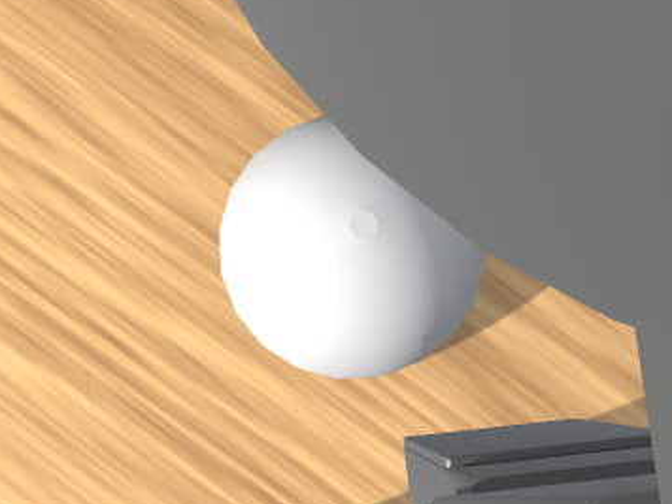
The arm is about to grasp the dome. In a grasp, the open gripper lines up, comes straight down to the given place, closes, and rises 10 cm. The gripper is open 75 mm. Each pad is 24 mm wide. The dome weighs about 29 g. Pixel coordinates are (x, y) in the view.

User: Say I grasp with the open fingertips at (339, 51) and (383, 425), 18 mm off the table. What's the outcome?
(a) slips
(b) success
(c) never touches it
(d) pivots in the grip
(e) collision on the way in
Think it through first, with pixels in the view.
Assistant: Way in: clear.
The fingers overlap it by 11 mm from their tips.
They meet a corner or a slope.
That's too steep for friction to hold.
Answer: a
